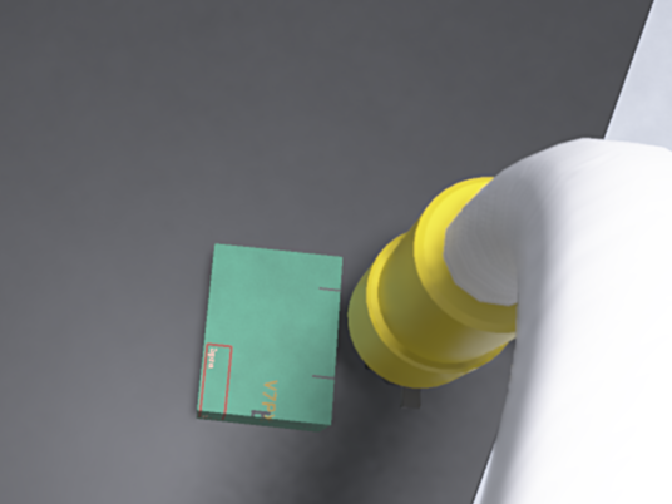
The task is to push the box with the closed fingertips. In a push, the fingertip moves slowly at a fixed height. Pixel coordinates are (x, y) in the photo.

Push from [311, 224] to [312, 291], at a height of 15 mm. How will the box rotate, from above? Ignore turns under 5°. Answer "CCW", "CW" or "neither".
CW
